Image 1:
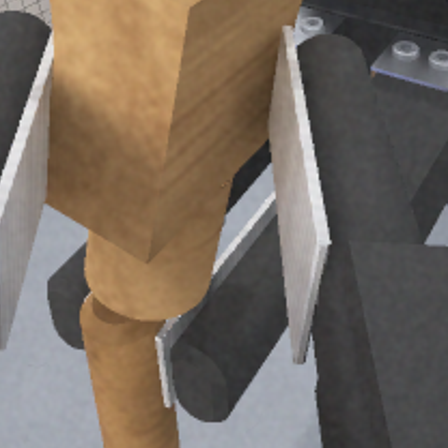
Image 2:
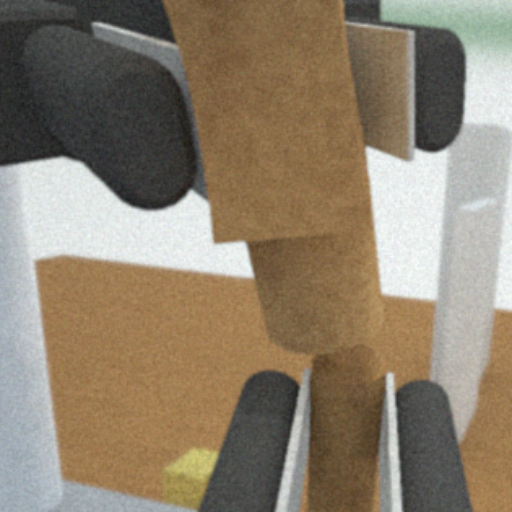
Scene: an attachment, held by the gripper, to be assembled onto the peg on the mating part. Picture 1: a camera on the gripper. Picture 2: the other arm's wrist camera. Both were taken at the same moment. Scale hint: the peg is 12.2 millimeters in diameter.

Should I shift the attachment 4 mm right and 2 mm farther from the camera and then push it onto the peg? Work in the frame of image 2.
Not yet. Tilt the attachment's rear end 10° right and 6° farther from the camera, pivoting on its leading end. Then make that move, and push it straight on.
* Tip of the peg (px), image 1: (120, 300)
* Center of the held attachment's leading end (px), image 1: (148, 269)
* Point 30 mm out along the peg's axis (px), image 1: (94, 135)
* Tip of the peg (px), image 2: (350, 353)
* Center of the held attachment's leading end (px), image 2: (325, 321)
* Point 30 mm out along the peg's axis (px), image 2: (363, 159)
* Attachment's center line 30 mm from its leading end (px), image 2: (290, 113)
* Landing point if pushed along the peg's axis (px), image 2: (324, 358)
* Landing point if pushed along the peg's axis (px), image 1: (152, 300)

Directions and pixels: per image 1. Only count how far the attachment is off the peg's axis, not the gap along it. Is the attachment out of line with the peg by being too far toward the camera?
Yes

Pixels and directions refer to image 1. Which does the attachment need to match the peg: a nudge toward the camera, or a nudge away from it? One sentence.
It needs a nudge away from the camera.
